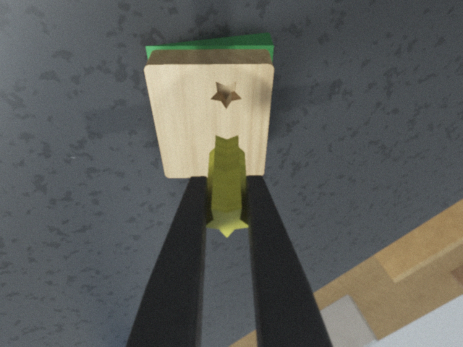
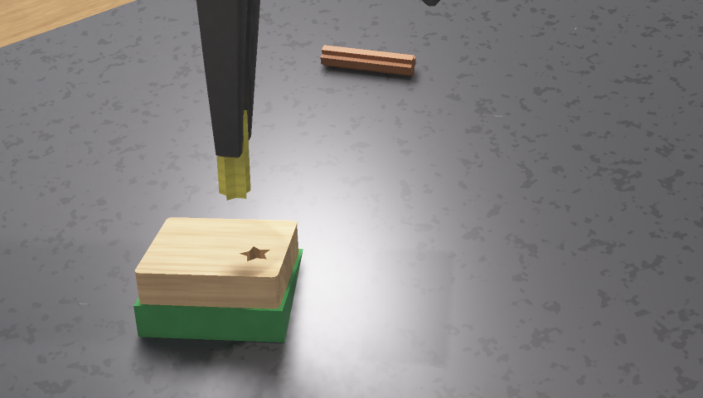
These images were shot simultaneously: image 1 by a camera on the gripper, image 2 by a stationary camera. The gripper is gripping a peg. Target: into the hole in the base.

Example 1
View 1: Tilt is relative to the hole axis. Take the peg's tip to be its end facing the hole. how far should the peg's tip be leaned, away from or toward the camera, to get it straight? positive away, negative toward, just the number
-2°
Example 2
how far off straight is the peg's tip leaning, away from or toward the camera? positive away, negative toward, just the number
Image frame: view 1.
+2°
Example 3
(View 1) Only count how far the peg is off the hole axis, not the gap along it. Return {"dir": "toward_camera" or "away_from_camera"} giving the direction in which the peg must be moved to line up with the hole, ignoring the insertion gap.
{"dir": "toward_camera"}
